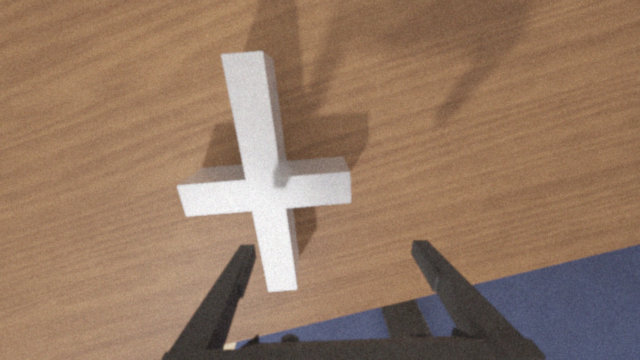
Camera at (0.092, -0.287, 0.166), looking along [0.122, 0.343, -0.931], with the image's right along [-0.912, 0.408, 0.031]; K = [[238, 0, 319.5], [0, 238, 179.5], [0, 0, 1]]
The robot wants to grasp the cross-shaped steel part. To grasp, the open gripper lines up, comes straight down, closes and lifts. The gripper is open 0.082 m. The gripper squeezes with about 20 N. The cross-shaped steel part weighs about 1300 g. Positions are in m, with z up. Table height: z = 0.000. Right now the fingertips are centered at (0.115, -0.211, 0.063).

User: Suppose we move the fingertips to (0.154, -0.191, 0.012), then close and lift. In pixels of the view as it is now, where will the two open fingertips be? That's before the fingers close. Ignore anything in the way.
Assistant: (238, 245) and (344, 242)

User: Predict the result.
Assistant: It swings in the fingers, since they grip too far from its center of mass.

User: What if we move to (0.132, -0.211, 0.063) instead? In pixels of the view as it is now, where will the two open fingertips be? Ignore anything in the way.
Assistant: (226, 262) and (380, 258)

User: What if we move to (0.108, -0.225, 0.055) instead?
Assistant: (256, 216) and (409, 213)
